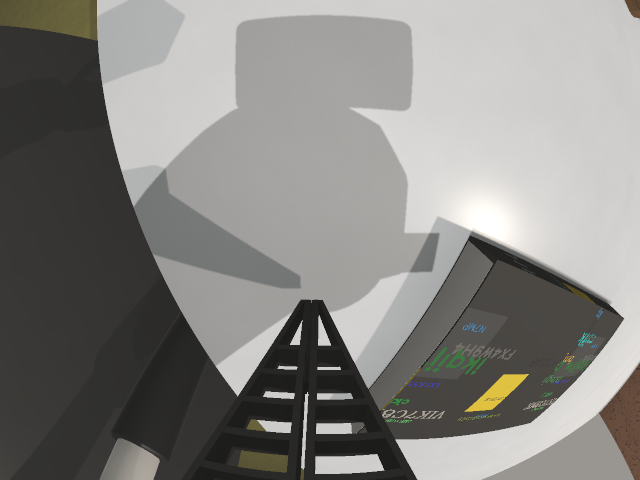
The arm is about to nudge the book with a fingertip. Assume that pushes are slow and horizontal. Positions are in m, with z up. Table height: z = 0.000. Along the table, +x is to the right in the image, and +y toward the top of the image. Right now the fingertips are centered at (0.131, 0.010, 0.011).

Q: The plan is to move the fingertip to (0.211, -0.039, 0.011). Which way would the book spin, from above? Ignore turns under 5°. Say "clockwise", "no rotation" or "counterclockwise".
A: no rotation
